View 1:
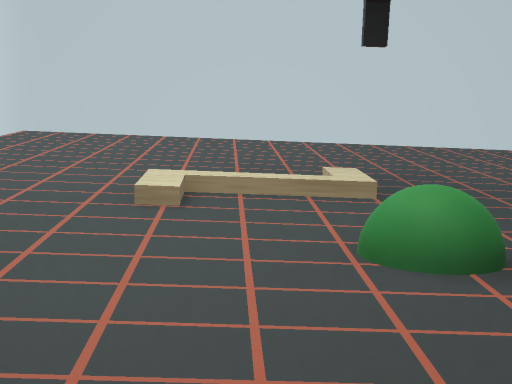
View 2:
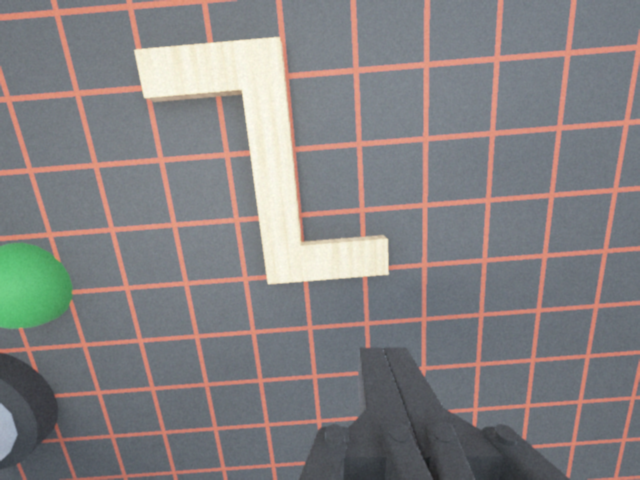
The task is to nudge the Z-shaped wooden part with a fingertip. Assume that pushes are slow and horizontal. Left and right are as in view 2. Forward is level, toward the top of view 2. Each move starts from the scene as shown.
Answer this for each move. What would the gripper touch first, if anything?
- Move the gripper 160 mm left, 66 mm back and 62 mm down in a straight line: Nothing
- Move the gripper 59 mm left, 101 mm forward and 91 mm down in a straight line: The Z-shaped wooden part
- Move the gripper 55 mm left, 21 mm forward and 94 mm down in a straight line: The Z-shaped wooden part
